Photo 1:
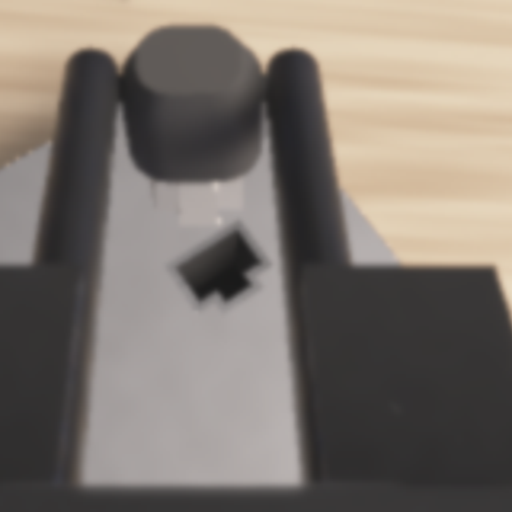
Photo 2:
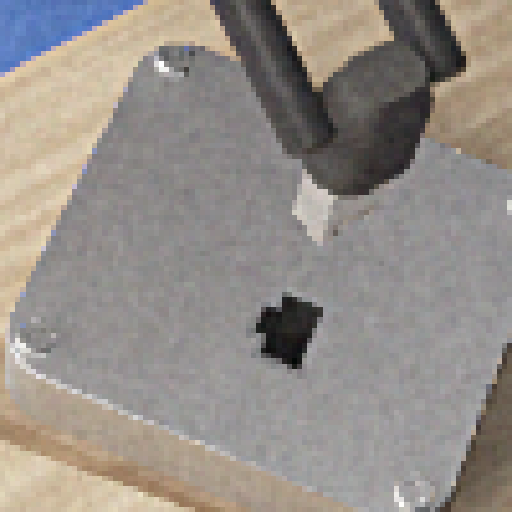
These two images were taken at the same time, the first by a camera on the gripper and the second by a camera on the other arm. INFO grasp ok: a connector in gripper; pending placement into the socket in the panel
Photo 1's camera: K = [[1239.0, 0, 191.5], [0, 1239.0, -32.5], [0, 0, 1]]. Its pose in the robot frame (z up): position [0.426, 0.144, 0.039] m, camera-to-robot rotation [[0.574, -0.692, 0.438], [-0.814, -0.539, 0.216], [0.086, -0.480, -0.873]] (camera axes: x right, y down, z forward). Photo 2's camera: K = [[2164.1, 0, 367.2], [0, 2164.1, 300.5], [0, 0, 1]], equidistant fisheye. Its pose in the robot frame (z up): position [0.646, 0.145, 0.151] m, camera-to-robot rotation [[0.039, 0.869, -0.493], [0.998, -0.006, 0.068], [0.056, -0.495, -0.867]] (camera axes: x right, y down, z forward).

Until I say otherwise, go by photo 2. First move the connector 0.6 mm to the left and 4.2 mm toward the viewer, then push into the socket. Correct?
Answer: No. Tilt the connector's back end 3.5° toward the viewer, pivoting on its tip. Twist it 33.4° anticlockwise, as seen from its back end. Then make that move, and slide it straight in.
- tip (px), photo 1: [199, 187]
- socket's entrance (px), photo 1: [218, 265]
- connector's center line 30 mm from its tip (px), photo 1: [190, 80]
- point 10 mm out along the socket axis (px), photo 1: [220, 239]
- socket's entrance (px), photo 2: [291, 331]
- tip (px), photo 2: [336, 212]
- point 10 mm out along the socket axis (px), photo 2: [301, 302]
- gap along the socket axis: 32.4 mm
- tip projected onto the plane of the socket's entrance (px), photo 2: [302, 310]
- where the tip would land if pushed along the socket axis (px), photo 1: [195, 278]
